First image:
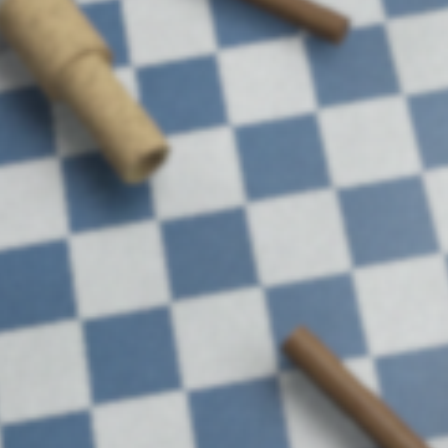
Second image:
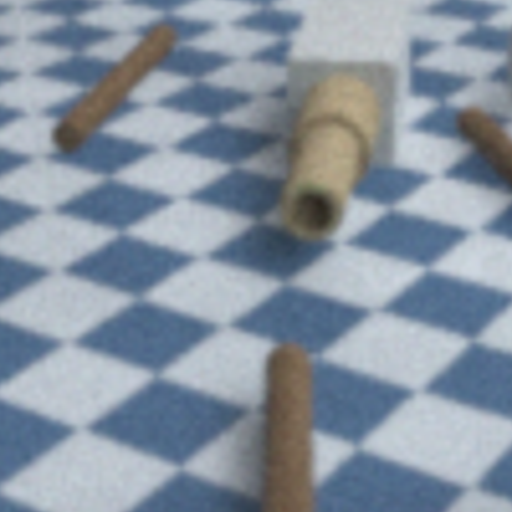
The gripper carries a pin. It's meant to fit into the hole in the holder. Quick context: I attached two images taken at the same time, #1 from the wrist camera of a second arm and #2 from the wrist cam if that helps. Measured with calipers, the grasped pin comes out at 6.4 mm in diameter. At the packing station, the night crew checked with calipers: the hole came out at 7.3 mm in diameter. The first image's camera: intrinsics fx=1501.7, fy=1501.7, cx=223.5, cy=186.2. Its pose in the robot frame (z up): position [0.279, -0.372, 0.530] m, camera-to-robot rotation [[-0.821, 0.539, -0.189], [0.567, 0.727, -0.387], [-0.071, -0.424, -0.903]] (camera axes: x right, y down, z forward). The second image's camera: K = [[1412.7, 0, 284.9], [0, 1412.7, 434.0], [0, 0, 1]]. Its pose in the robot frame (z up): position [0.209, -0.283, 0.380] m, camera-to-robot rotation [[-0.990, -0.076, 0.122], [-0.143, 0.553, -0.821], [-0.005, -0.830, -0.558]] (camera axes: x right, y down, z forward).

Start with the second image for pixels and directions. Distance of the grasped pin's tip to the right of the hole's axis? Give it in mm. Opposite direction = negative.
3
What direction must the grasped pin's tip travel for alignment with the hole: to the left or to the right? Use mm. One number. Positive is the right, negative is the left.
-3
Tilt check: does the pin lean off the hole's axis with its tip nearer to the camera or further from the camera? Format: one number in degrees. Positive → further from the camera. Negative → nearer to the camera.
2
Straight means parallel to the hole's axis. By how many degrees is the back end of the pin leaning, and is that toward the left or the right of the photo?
8°, toward the right.
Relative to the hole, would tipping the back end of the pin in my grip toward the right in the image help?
No
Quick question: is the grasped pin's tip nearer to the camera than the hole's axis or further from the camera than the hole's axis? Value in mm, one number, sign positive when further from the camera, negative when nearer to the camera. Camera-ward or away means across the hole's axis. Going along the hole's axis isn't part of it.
2
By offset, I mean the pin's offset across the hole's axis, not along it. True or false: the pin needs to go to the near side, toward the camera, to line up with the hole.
True
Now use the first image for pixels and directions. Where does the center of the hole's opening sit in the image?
(148, 164)
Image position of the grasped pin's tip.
(291, 338)
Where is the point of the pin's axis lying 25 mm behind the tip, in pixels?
(394, 438)
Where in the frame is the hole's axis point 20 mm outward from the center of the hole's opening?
(209, 245)
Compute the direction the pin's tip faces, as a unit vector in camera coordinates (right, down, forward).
[-0.68, -0.64, 0.36]
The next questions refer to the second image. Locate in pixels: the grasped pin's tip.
(287, 362)
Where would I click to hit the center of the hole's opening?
(311, 211)
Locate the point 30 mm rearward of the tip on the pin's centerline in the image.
(288, 491)
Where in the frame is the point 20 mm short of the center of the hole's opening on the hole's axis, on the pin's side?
(294, 268)
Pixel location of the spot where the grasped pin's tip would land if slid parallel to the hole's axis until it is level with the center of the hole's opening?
(324, 229)
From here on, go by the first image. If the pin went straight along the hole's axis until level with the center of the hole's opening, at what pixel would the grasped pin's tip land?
(160, 165)
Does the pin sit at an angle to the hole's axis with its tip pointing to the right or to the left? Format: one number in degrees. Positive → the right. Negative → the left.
-8
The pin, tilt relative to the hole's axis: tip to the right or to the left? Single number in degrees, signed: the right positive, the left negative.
-8
